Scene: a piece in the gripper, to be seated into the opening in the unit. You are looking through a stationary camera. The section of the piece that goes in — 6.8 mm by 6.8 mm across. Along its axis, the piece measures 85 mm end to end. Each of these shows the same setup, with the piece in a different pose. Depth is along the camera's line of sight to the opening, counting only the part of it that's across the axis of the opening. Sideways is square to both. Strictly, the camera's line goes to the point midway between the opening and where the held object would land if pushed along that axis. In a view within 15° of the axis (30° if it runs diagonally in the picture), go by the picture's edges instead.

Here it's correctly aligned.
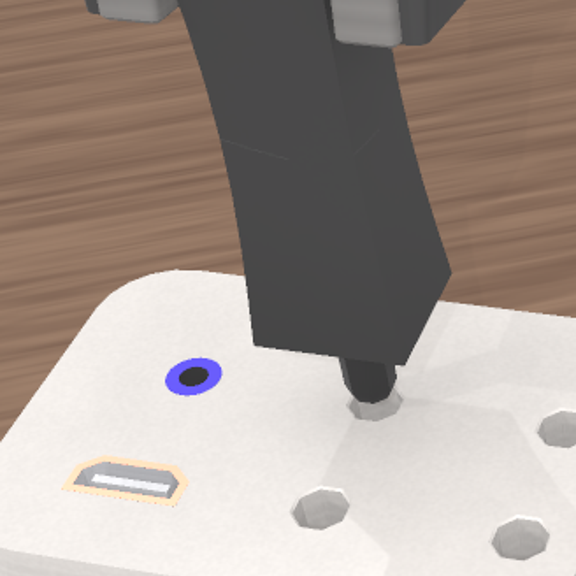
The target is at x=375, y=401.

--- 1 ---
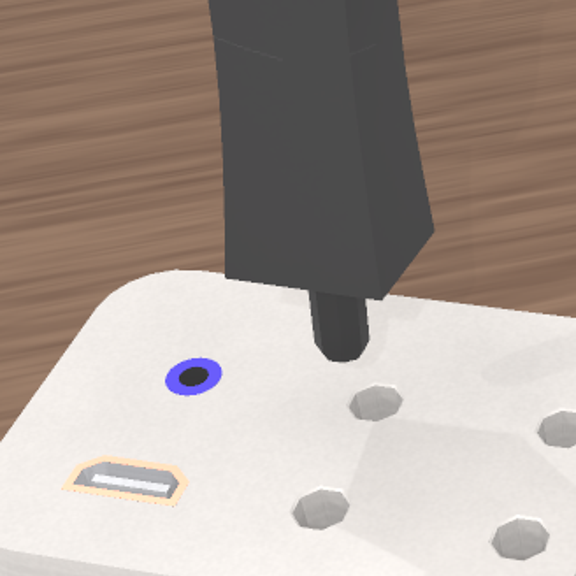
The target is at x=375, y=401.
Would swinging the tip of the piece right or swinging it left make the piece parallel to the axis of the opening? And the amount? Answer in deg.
right, 6.0°
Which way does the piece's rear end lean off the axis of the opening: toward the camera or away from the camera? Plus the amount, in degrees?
away, 8.7°

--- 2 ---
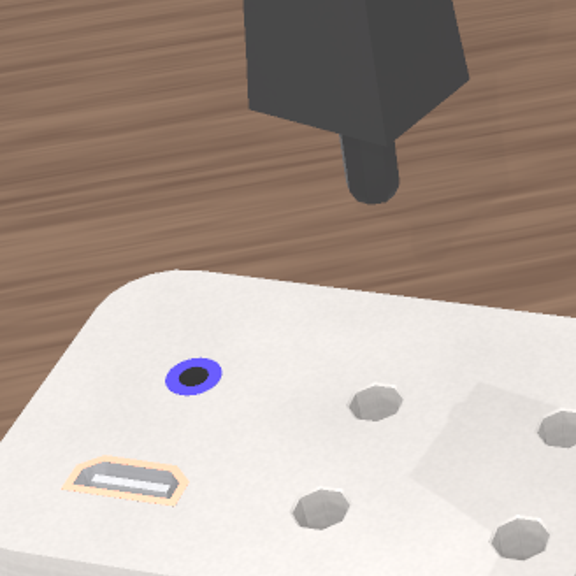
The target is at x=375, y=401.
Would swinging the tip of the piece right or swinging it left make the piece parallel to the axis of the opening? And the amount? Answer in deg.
right, 3.1°
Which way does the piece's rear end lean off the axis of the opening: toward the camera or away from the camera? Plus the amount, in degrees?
away, 4.2°

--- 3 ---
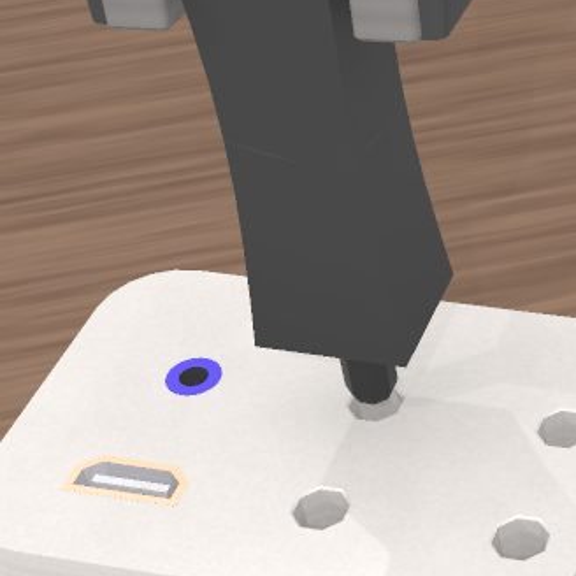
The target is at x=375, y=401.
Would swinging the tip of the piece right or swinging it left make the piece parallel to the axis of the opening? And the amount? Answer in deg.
right, 0.4°
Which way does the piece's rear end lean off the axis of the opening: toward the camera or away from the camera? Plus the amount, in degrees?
toward, 0.2°

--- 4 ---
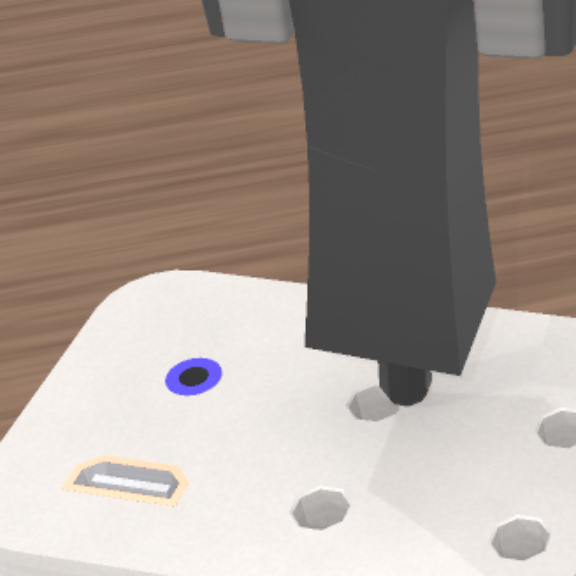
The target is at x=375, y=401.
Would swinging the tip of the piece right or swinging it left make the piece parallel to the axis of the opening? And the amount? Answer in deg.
right, 6.5°
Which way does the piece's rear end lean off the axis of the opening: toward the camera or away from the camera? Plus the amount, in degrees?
toward, 3.2°

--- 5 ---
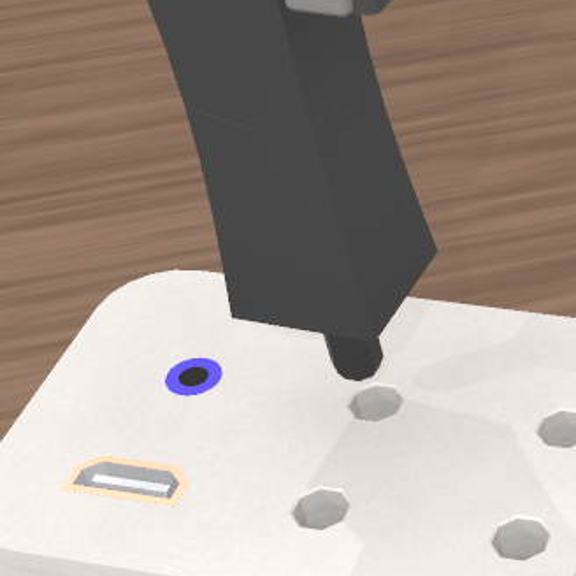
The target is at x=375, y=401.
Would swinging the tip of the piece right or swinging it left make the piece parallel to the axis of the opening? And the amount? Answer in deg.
left, 2.3°
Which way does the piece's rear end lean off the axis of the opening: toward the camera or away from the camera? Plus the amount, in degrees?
away, 1.4°

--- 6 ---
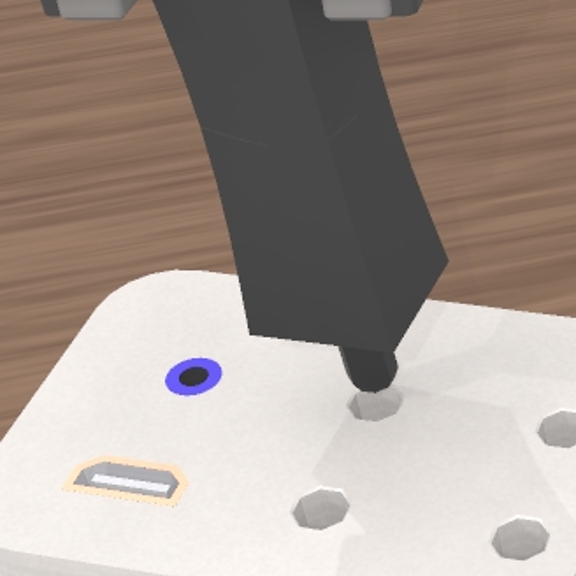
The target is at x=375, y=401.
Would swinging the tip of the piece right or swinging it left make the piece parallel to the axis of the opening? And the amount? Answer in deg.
left, 3.2°
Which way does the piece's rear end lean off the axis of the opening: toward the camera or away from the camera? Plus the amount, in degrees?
away, 1.7°

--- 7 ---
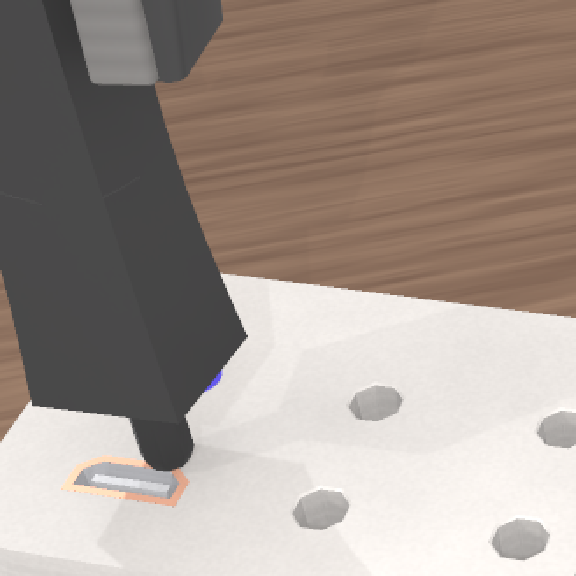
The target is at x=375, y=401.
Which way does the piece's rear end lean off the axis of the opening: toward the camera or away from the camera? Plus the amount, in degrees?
away, 6.4°
